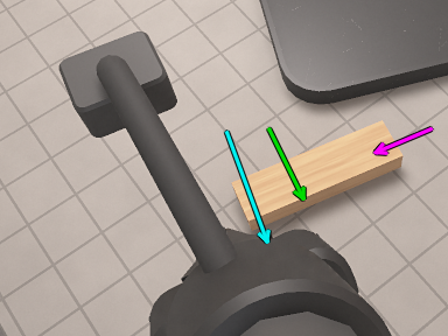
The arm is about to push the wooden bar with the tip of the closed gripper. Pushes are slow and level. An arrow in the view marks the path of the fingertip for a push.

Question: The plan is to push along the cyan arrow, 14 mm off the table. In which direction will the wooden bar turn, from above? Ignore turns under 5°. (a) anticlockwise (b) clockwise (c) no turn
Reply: a
